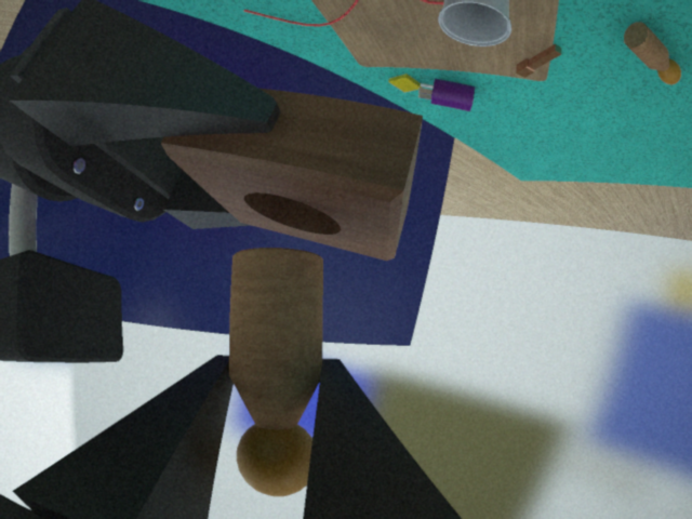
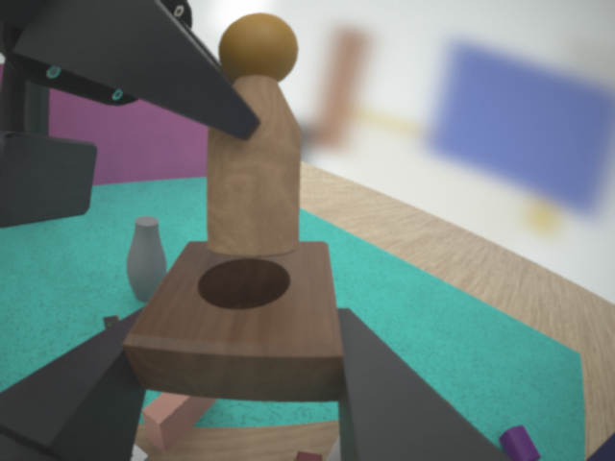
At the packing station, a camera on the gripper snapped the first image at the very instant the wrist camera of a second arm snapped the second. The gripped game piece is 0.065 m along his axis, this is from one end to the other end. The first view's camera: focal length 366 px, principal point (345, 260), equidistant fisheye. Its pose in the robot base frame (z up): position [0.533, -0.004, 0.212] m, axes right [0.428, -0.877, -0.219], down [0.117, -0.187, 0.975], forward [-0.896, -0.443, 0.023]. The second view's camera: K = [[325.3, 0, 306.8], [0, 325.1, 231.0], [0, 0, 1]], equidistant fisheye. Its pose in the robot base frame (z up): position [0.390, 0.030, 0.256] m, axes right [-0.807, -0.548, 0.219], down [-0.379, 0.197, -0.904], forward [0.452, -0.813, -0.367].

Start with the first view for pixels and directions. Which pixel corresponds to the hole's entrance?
(291, 215)
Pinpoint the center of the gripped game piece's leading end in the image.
(278, 257)
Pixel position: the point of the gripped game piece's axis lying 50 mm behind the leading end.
(276, 444)
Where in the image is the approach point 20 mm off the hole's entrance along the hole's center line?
(267, 287)
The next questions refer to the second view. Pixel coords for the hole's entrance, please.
(243, 280)
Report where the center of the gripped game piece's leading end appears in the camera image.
(253, 247)
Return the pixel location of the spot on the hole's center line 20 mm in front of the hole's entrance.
(237, 215)
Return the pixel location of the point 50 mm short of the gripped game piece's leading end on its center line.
(257, 62)
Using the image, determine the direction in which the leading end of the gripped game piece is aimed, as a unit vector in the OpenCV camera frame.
[-0.02, 0.99, 0.14]
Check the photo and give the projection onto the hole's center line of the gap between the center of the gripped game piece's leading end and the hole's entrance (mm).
11 mm
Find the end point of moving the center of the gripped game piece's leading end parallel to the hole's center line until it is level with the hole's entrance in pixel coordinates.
(256, 283)
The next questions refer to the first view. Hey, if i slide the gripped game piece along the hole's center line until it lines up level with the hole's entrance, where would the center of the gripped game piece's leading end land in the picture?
(291, 219)
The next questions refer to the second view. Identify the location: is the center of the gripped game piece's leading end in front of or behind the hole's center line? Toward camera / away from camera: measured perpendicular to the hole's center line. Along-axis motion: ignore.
In front
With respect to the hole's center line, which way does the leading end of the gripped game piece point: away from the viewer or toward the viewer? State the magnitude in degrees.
Toward, 16 degrees
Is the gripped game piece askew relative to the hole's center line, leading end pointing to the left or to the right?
Left
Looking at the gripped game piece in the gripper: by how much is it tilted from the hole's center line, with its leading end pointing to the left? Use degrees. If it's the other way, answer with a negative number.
+5
